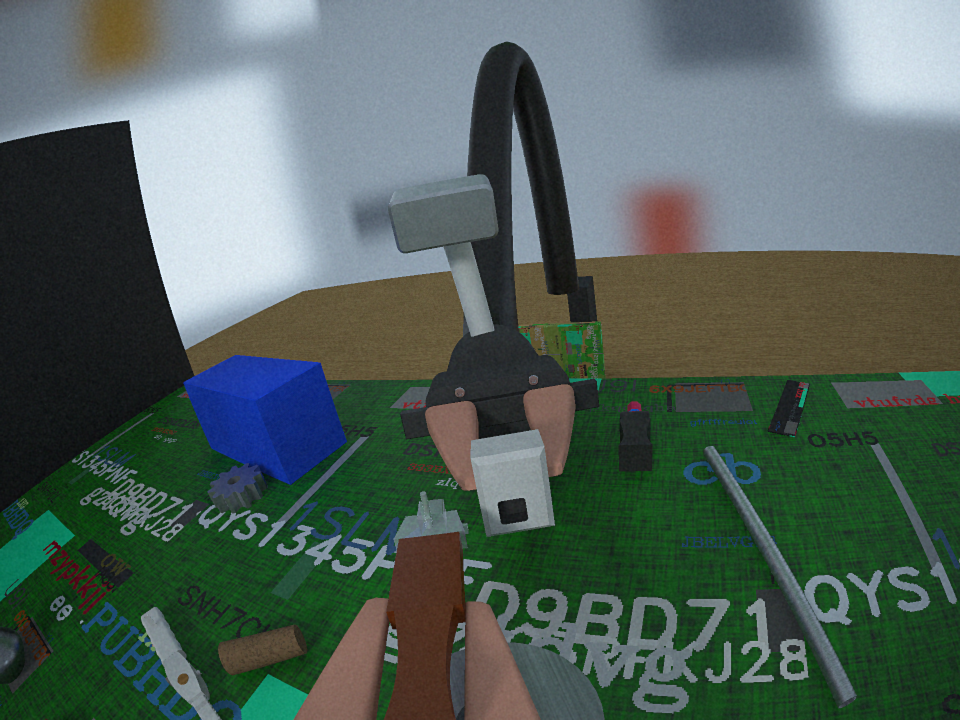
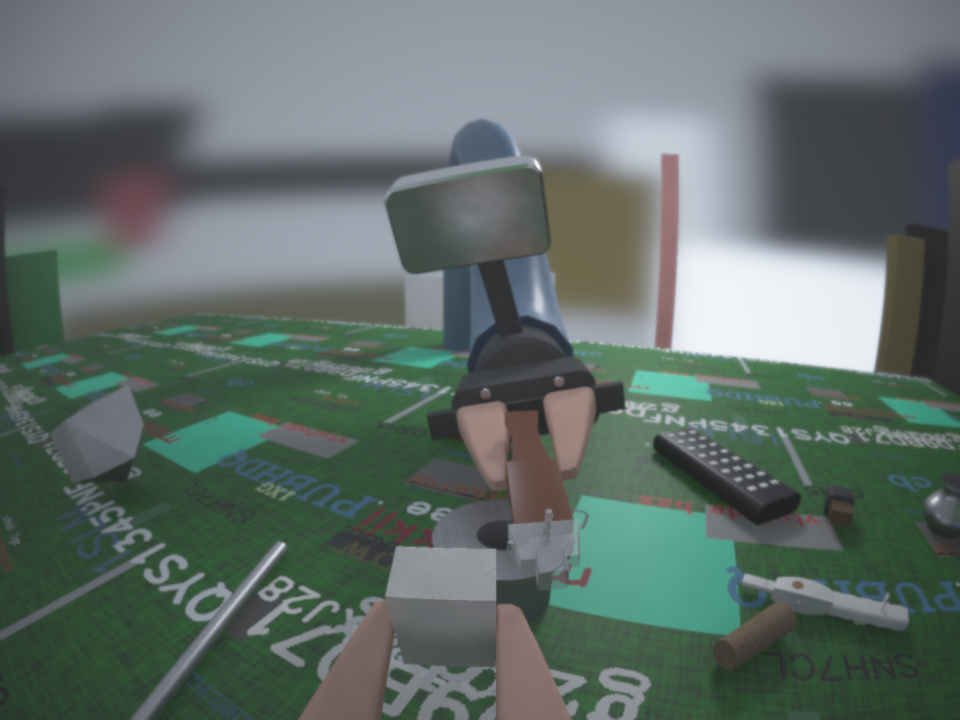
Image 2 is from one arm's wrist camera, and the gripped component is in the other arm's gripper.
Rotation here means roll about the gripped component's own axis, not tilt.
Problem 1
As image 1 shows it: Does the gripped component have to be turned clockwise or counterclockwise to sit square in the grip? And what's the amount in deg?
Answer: Clockwise, 9°
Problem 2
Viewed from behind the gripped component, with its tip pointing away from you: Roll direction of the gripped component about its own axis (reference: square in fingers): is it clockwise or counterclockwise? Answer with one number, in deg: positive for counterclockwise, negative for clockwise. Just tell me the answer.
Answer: 9
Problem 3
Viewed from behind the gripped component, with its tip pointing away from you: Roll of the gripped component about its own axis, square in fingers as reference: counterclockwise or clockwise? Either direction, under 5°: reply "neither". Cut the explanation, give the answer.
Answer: Counterclockwise
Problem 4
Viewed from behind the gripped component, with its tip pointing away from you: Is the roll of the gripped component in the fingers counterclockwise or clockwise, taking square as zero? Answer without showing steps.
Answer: Counterclockwise
